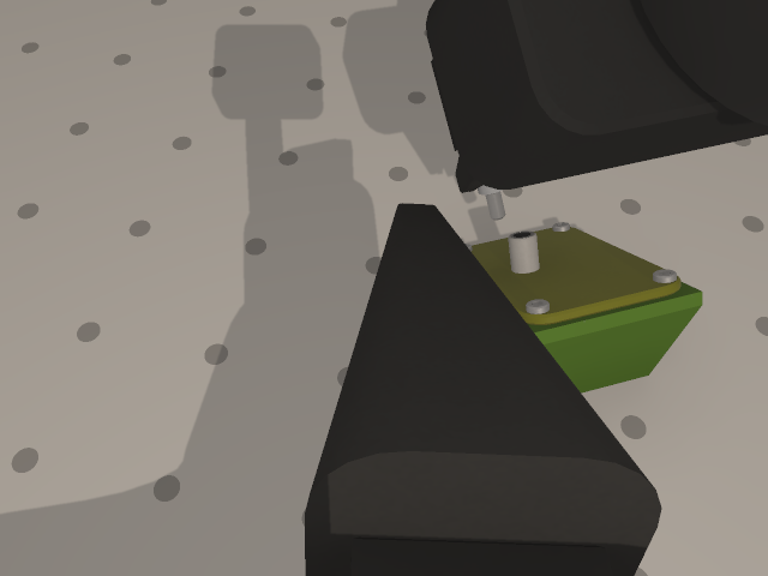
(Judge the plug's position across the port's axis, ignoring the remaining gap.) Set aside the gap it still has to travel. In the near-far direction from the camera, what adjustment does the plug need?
Move it nearer the camera.
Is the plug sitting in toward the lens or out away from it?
out
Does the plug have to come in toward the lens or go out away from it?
in
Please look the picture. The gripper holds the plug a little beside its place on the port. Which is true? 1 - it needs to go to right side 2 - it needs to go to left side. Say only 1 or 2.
1
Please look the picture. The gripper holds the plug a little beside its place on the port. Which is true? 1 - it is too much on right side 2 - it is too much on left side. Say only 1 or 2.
2
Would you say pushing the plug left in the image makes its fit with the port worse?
Yes
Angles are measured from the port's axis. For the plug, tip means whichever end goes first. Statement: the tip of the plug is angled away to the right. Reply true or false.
true
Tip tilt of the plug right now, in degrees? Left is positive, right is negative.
-6°
